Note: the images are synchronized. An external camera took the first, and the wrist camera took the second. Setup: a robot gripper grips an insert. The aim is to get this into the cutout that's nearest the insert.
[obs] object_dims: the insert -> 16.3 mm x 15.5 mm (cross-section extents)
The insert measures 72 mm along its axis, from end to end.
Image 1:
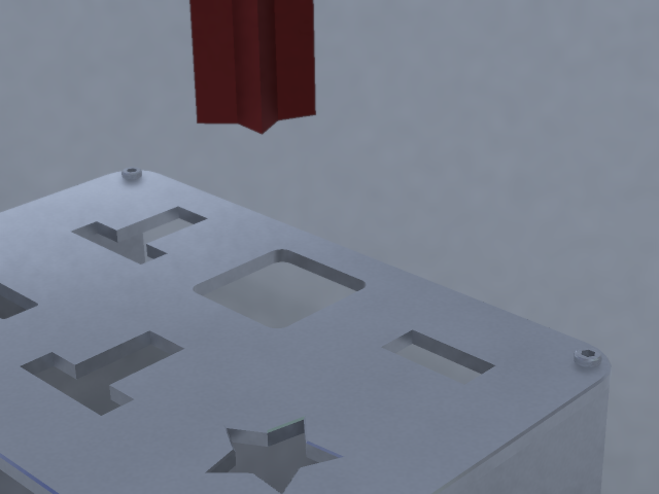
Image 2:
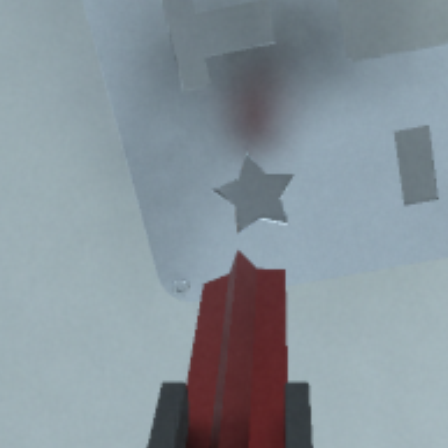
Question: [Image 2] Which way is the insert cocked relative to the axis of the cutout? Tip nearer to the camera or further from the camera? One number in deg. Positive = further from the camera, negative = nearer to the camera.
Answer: -1
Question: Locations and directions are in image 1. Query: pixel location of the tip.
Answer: (254, 112)
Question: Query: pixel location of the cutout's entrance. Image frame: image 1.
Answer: (272, 451)
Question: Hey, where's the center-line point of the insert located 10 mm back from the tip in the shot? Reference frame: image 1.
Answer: (251, 42)
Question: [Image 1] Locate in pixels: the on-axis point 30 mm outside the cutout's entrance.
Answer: (264, 281)
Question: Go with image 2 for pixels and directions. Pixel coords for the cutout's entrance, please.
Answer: (256, 196)
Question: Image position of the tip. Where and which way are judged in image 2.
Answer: (247, 288)
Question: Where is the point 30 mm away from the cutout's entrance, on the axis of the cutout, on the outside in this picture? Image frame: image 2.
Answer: (253, 238)
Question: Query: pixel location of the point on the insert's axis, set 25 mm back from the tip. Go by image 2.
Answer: (243, 348)
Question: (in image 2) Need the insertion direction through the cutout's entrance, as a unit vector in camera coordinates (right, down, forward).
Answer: [0.00, -0.45, 0.90]
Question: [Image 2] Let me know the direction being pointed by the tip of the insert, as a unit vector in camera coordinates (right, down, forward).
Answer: [0.00, -0.45, 0.89]
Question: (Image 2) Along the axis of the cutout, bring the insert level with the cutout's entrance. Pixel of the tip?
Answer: (253, 197)
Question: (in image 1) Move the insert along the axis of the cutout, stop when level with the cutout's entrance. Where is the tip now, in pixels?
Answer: (270, 454)
